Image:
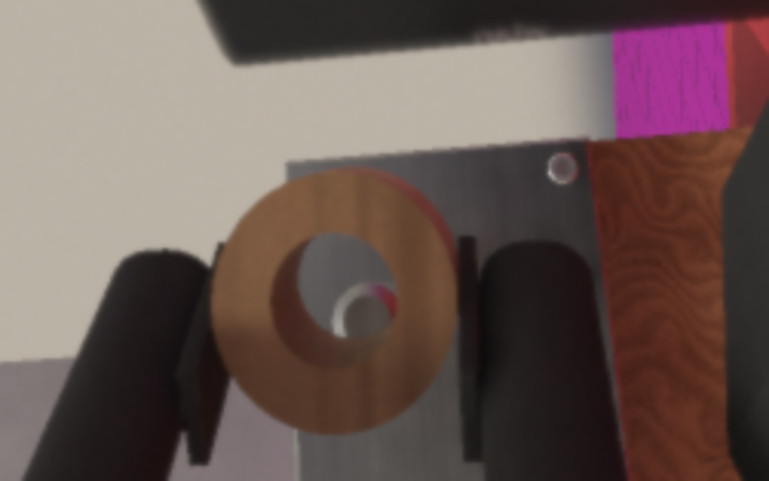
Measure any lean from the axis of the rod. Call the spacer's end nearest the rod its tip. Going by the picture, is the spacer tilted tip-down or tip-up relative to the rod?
tip-up

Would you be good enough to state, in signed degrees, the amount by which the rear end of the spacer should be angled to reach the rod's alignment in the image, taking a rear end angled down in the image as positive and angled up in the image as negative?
-6°

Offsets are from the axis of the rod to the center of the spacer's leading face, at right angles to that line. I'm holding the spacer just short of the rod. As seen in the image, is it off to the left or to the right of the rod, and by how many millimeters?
To the right, 2.0 mm

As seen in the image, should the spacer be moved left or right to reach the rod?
Left

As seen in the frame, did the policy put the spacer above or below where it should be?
Above

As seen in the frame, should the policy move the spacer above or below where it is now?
Below
